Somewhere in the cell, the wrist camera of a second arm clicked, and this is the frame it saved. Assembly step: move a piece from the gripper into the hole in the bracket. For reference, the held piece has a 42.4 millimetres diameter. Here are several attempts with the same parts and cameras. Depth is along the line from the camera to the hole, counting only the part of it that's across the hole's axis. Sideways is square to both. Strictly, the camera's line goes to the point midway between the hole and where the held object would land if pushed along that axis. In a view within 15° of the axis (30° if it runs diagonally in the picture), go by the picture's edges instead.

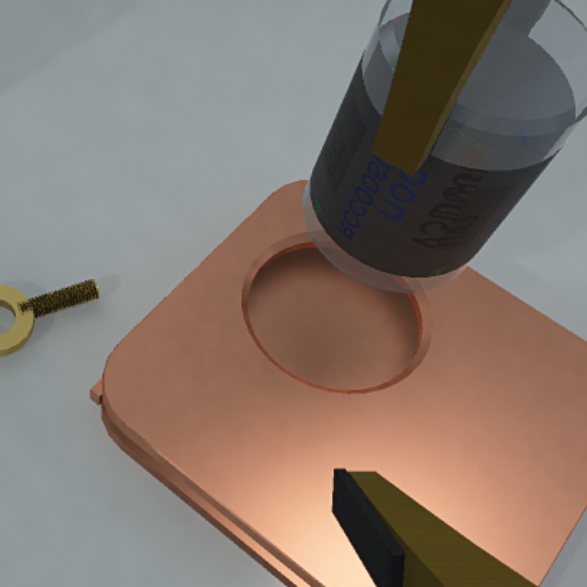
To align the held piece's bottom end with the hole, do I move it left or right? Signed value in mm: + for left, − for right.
+1.5
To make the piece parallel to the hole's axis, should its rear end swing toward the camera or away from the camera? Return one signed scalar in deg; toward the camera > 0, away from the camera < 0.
-1.5
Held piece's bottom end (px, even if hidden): (386, 221)
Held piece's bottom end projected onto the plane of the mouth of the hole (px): (359, 275)
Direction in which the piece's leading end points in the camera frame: [-0.08, 0.47, 0.88]

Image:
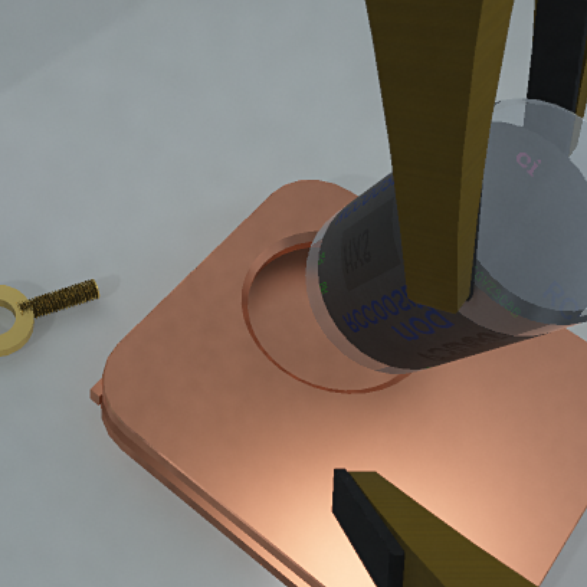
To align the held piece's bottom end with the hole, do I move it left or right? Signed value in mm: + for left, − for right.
+8.0
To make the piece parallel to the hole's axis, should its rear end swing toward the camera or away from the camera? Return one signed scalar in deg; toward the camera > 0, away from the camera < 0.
-11.2
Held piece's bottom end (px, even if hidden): (384, 287)
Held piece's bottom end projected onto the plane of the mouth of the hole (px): (363, 325)
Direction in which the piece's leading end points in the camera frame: [-0.22, 0.21, 0.95]

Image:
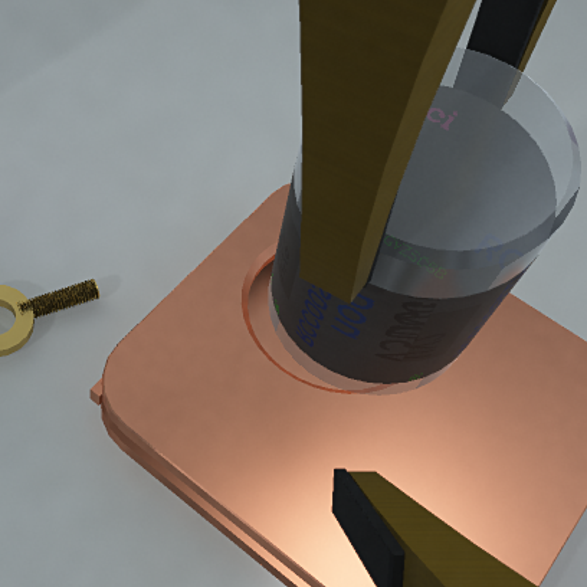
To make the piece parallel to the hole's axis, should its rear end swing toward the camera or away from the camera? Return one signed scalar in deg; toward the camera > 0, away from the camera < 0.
-8.8
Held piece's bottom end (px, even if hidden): (366, 305)
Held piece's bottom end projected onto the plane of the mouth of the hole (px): (328, 376)
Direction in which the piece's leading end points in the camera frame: [0.05, 0.41, 0.91]

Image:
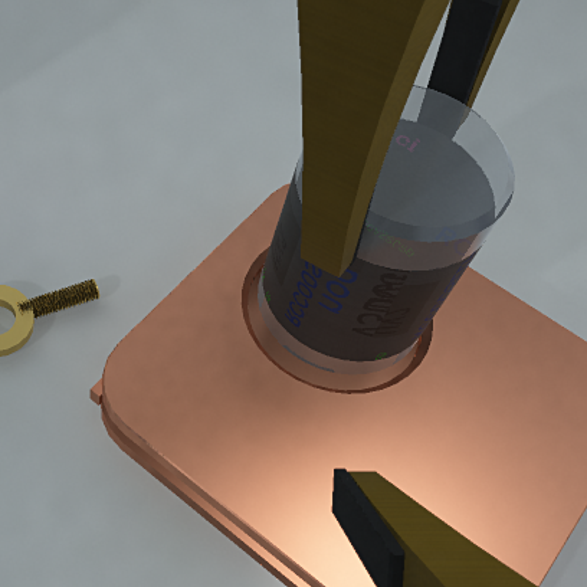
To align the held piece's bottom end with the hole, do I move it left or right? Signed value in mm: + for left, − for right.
0.0
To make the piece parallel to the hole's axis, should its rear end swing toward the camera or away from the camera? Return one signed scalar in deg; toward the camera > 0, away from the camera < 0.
0.0
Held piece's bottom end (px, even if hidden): (337, 305)
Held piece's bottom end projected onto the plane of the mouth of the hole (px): (336, 307)
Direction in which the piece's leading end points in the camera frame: [-0.05, 0.52, 0.85]

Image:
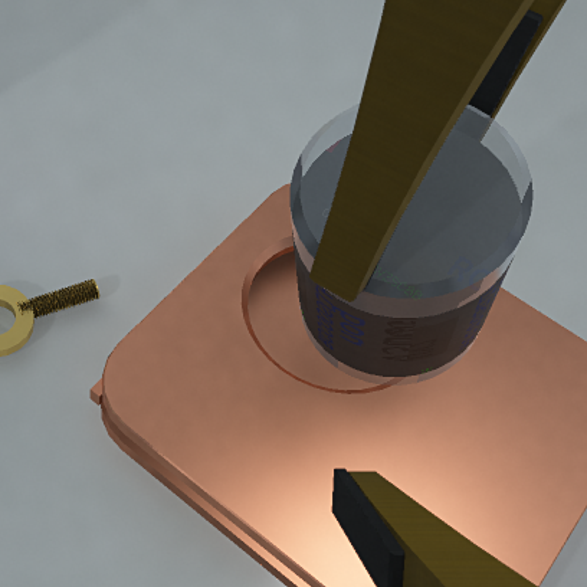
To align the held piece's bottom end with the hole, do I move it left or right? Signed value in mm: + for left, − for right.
+10.8
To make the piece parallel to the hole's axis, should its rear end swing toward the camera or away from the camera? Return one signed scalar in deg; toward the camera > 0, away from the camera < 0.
-17.1
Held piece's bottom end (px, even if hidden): (389, 303)
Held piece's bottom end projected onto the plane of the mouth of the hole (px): (372, 332)
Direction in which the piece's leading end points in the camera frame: [0.22, 0.34, 0.91]

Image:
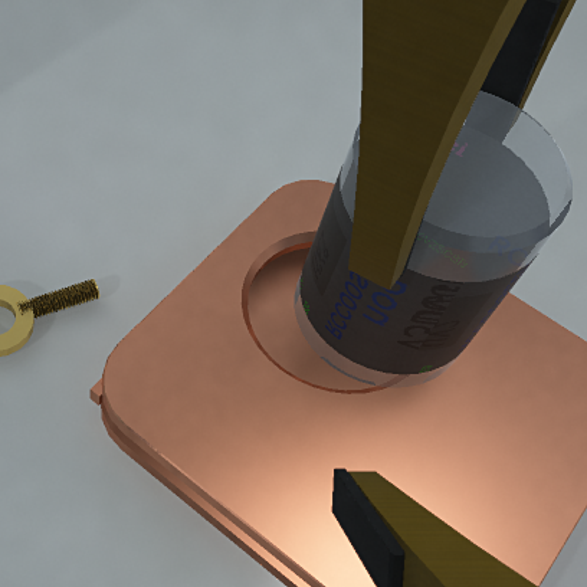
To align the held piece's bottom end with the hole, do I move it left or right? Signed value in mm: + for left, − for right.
+9.7
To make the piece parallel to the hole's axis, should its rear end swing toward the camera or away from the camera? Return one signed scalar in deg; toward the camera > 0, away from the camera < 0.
-0.3
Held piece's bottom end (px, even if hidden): (377, 315)
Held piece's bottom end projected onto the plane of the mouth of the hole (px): (369, 329)
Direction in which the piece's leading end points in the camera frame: [-0.04, 0.52, 0.86]
